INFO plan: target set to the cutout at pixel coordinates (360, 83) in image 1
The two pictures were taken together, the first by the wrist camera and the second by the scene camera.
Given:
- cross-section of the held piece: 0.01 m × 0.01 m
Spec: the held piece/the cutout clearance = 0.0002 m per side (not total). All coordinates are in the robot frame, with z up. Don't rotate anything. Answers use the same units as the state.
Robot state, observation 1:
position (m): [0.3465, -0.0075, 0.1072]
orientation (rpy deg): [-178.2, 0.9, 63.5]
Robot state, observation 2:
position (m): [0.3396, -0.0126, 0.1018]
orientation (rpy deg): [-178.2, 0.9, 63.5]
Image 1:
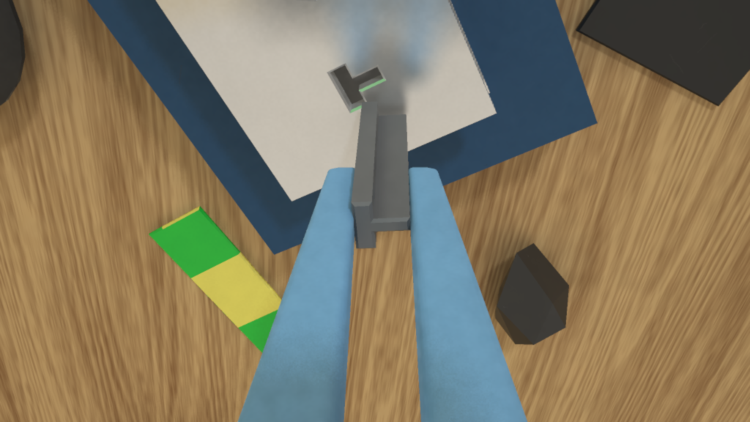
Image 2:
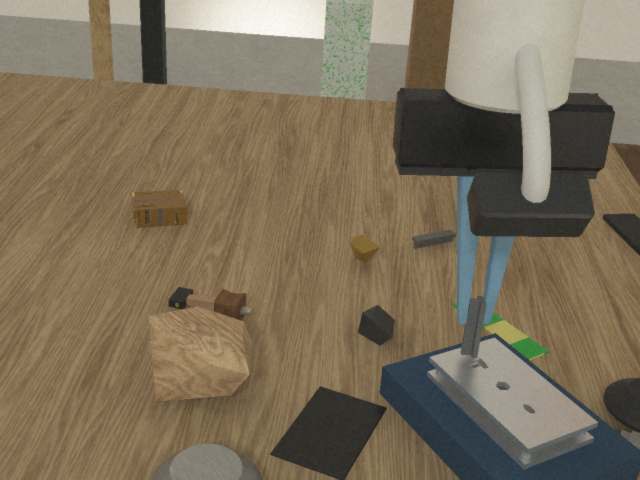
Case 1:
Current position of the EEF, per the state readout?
[0.3396, -0.0126, 0.1018]

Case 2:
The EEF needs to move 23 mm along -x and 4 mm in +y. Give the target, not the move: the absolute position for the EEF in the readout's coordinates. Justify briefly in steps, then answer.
Now at [0.3396, -0.0126, 0.1018]
Move by [-0.0230, 0.0040, 0.0000]
x: 0.3396 - 0.0230 = 0.3166
y: -0.0126 + 0.0040 = -0.0086
z: 0.1018 + 0.0000 = 0.1018
So: [0.3166, -0.0086, 0.1018]

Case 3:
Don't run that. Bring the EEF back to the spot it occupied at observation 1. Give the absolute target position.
[0.3465, -0.0075, 0.1072]
